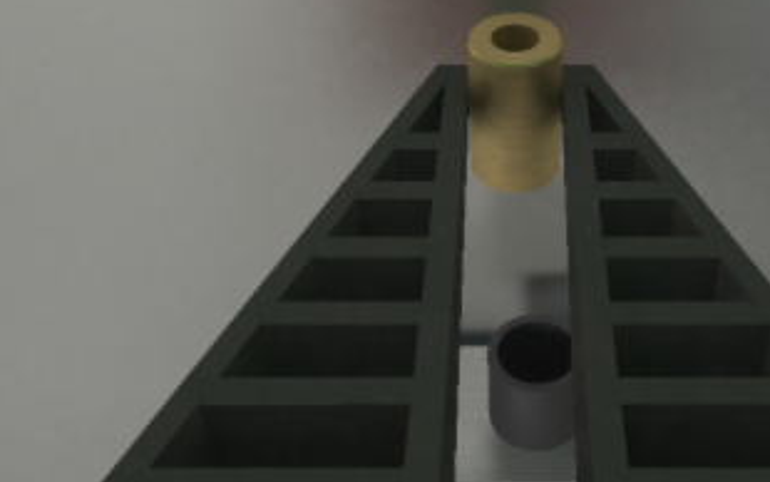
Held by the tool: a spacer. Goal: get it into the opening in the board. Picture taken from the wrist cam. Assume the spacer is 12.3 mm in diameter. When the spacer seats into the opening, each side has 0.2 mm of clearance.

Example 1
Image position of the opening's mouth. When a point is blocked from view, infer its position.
(536, 351)
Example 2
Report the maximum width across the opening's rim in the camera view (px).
80
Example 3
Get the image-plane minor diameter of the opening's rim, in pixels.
63
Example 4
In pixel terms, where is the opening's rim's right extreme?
(577, 352)
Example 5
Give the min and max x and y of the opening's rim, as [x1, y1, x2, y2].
[496, 321, 577, 384]
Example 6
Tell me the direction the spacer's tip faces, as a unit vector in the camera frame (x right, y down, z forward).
[0.00, 0.82, 0.58]
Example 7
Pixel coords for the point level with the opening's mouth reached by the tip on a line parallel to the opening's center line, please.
(515, 353)
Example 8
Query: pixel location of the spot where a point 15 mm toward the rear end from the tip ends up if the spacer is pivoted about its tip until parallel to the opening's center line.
(515, 75)
